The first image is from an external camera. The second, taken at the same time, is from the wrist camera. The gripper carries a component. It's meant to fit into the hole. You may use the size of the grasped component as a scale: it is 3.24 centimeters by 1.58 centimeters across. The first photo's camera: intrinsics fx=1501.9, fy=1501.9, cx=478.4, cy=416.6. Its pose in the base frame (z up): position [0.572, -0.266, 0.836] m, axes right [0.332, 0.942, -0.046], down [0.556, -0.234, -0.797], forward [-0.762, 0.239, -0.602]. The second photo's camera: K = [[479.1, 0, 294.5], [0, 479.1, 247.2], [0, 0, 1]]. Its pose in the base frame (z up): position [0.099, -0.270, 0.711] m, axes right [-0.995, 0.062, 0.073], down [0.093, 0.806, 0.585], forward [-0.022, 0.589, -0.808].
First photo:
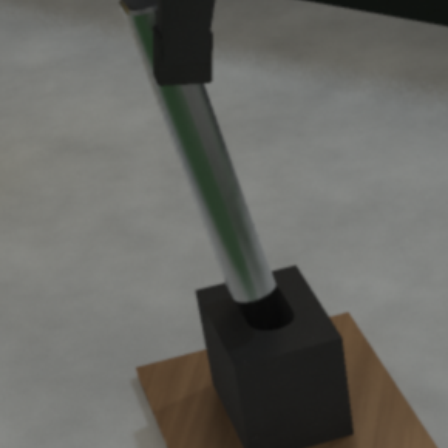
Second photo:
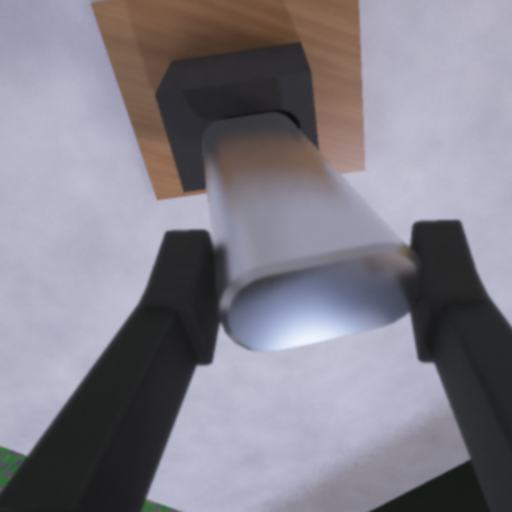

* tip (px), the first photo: [250, 284]
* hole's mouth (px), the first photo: [264, 306]
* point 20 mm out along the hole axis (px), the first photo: [256, 259]
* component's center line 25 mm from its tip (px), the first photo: [227, 223]
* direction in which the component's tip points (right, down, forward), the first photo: [0.24, 0.82, 0.52]
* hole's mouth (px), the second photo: [256, 135]
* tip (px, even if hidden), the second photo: [248, 138]
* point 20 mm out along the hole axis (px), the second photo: [256, 158]
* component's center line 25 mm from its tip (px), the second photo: [257, 157]
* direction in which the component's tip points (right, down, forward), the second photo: [-0.20, -0.43, 0.88]
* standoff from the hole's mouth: 11.7 mm
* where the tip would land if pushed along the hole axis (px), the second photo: [248, 125]
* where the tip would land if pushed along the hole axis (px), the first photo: [254, 312]

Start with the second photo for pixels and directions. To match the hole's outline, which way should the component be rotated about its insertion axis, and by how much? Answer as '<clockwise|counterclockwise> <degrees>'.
counterclockwise 2

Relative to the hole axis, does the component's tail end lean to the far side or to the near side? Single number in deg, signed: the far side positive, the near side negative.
-10

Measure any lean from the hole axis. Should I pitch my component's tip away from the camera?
No.

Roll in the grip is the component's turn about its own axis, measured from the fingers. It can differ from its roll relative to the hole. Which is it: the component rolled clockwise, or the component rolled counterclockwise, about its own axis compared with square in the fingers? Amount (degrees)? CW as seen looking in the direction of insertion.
2 degrees counterclockwise

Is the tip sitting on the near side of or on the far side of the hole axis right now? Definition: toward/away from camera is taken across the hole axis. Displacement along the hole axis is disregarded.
near side

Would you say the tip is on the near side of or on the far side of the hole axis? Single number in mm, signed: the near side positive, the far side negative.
3.7

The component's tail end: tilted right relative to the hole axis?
yes

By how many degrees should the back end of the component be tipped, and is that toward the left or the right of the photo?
7°, toward the left.
